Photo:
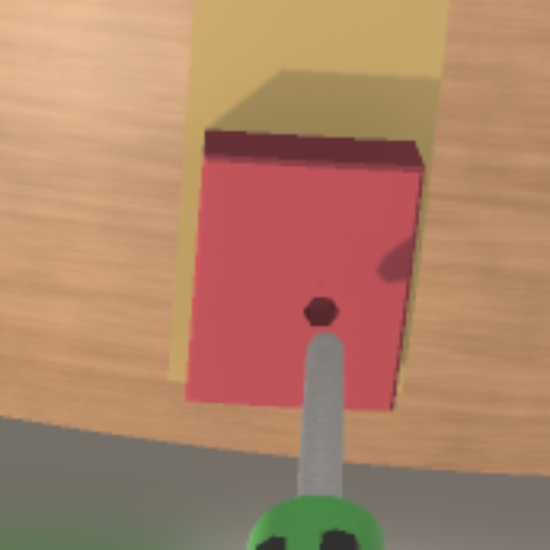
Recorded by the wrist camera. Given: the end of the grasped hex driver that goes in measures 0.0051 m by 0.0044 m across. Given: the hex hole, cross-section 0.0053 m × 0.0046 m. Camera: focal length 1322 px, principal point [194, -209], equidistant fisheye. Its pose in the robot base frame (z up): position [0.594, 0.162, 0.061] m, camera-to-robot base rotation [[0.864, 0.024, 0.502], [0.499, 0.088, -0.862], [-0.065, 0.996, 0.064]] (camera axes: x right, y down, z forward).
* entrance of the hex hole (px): [321, 312]
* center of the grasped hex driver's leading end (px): [325, 346]
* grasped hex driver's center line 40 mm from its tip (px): [318, 508]
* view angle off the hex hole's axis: 26 deg
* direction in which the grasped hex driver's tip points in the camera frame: [0.11, -0.06, 0.99]
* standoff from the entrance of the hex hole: 9.4 mm
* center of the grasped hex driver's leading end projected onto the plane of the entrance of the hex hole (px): [321, 316]
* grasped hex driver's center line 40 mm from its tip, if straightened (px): [345, 508]

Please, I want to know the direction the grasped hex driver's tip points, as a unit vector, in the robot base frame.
[0.59, -0.81, -0.01]

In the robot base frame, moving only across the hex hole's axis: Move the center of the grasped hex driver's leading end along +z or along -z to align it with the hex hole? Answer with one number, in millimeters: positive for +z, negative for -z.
-0.7

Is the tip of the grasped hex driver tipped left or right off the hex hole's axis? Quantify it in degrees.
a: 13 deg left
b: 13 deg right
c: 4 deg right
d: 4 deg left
c

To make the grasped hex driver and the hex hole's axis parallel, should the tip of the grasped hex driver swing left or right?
left

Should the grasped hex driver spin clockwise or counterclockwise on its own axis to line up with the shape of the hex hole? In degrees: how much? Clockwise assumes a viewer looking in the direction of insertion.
clockwise, 7 deg

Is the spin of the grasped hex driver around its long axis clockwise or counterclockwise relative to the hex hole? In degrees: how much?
counterclockwise, 7 deg

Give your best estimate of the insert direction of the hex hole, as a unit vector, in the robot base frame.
[0.53, -0.85, 0.00]

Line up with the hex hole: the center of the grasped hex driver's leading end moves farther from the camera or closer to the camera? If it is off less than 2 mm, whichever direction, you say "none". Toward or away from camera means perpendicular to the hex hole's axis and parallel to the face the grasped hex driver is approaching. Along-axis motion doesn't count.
none

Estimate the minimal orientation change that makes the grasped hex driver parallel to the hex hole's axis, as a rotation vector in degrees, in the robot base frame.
[0, 0, -4]
